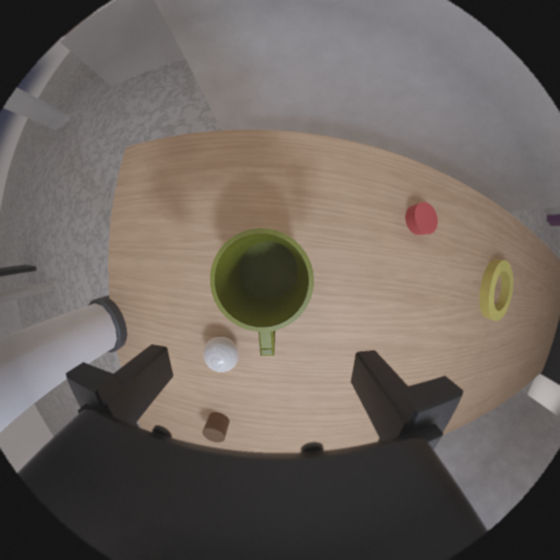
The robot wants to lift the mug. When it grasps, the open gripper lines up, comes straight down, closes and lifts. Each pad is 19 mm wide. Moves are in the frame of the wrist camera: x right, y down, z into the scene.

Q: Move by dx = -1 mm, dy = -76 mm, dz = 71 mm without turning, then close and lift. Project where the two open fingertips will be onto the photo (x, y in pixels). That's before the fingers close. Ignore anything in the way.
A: (212, 239) and (322, 239)

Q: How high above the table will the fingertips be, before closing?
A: 68 mm

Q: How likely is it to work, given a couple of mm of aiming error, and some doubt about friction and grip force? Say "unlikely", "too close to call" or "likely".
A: unlikely

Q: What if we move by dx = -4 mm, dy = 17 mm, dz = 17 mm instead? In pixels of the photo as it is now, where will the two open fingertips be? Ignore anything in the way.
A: (183, 375) and (333, 381)

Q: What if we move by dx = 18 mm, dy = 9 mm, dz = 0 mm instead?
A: (205, 381) and (381, 378)

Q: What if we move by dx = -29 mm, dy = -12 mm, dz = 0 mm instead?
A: (129, 333) and (293, 346)

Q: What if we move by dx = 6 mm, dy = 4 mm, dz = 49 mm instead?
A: (212, 343) and (337, 344)
